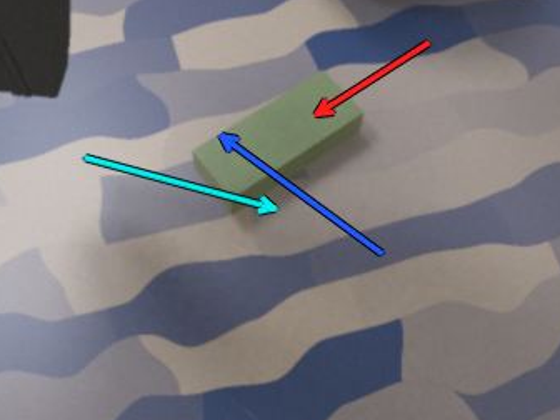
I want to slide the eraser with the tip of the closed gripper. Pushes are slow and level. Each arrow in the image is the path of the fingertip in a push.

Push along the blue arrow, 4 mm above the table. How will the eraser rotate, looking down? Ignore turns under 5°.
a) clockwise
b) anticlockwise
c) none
a
